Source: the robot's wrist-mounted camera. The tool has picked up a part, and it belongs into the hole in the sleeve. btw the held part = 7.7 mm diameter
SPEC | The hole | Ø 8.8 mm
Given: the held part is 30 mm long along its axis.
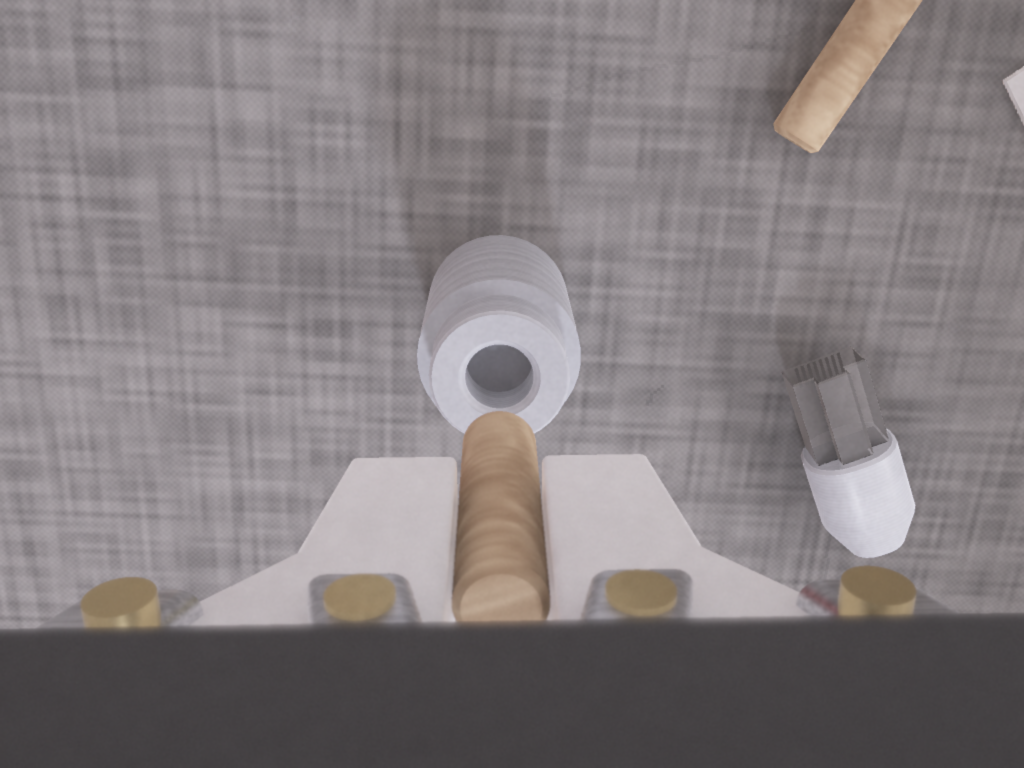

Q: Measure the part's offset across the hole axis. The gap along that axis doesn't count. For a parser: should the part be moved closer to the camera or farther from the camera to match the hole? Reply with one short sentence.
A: It should be moved farther from the camera.
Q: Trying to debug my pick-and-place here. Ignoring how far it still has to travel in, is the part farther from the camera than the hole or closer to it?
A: Closer
